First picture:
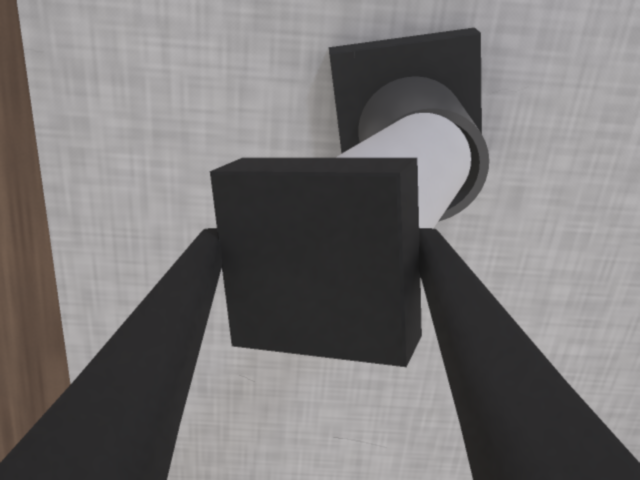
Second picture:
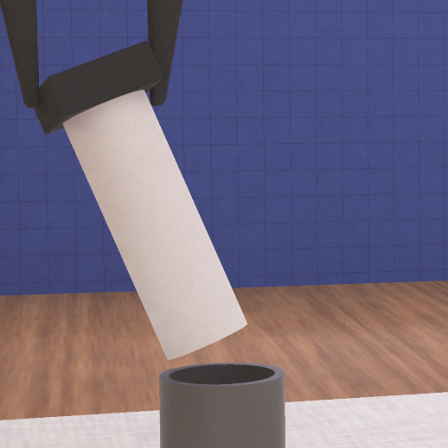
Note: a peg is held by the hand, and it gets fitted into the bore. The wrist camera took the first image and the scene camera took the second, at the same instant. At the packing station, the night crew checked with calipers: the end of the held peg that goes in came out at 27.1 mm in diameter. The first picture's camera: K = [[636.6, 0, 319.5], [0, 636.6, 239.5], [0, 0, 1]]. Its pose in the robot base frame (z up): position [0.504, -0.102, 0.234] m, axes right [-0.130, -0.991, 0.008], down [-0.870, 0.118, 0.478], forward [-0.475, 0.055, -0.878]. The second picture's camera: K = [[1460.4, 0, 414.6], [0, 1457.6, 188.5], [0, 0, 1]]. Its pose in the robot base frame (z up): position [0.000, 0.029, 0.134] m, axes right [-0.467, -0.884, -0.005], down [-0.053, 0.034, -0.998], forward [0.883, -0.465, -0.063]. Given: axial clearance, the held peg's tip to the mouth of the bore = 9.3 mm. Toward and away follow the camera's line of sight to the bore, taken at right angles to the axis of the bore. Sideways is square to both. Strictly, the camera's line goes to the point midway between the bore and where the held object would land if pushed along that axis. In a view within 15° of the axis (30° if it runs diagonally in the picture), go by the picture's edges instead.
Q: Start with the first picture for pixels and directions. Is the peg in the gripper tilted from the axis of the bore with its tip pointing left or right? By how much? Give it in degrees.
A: 15° right
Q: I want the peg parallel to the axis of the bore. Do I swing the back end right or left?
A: Right
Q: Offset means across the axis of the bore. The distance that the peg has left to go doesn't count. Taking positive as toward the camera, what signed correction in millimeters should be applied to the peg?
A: -7.4 mm
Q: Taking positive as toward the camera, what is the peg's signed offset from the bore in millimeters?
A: +7.4 mm
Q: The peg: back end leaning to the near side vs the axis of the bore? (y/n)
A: Yes
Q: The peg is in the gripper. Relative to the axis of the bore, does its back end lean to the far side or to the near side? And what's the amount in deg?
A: 17° to the near side
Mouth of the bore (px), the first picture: [427, 168]
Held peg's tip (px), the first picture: [424, 159]
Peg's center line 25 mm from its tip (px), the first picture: [403, 178]
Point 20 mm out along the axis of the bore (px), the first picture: [438, 195]
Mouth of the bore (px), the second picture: [222, 374]
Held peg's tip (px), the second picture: [207, 341]
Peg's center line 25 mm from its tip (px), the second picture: [175, 268]
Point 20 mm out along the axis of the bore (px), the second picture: [221, 310]
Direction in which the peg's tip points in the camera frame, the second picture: [0.40, 0.92, 0.04]
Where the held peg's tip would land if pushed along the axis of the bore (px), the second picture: [208, 370]
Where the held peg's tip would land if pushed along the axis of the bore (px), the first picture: [419, 148]
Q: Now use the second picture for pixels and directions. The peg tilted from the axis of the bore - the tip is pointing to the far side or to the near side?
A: Near side
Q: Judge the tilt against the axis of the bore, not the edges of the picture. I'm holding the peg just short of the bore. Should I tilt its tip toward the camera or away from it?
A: Away from the camera.
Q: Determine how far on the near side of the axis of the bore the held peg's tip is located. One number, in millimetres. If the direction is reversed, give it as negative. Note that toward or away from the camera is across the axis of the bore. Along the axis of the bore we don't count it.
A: -6.0
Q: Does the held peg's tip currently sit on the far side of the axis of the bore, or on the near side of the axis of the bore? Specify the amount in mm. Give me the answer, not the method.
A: 6.0 mm to the far side
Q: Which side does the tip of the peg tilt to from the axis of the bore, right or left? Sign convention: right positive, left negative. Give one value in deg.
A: 23
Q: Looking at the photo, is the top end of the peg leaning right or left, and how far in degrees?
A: Left, 23°
